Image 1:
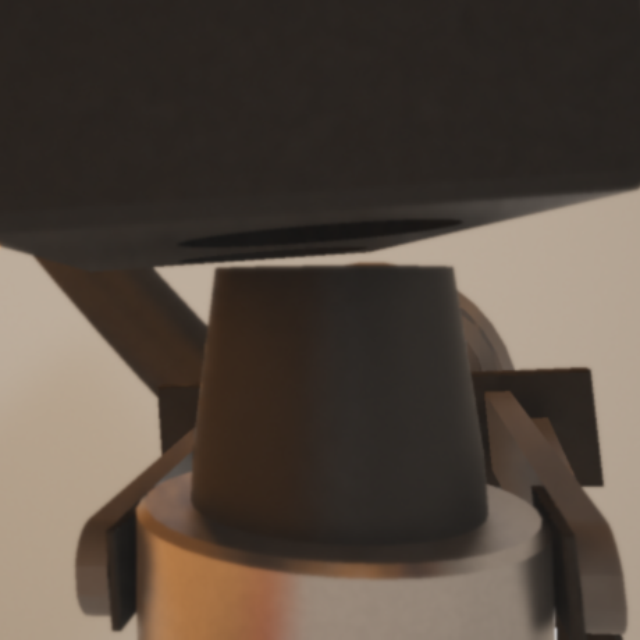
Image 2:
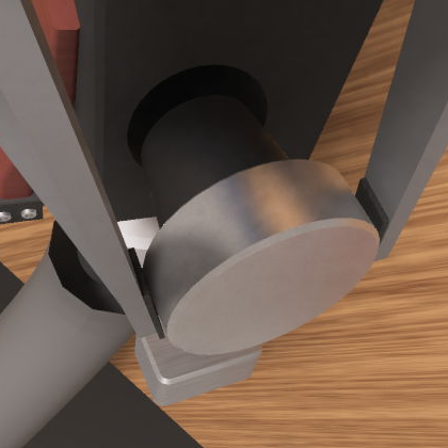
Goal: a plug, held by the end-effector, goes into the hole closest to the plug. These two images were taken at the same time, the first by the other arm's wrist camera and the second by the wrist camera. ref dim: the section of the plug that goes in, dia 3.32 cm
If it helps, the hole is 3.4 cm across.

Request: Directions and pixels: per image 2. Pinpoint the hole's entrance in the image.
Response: (199, 128)

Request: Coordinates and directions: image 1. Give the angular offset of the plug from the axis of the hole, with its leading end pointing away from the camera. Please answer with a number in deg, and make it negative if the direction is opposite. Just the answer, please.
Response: 0

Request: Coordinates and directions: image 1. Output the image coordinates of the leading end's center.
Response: (331, 267)

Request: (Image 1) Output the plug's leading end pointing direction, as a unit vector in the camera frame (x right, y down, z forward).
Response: [0.00, -1.00, 0.07]

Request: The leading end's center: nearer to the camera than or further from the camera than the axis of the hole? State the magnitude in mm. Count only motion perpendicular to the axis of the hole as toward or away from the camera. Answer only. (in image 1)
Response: nearer, 0.9 mm

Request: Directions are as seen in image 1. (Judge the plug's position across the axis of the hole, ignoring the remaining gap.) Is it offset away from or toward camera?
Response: Toward

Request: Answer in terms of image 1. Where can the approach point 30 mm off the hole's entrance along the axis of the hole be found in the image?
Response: (337, 487)

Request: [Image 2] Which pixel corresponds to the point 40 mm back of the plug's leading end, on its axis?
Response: (271, 286)

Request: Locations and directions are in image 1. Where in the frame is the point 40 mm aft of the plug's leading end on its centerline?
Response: (336, 612)

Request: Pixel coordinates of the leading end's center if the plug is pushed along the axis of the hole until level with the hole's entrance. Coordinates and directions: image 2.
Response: (193, 132)

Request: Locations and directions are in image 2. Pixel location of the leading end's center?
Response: (198, 145)

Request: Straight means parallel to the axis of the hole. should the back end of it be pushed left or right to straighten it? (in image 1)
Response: right

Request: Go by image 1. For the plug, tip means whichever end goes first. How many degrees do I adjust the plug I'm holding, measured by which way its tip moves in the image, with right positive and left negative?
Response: -4°

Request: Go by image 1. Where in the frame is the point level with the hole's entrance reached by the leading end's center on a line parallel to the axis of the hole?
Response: (328, 233)

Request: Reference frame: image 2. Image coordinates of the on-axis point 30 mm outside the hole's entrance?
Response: (242, 231)

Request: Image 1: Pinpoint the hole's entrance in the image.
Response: (316, 235)
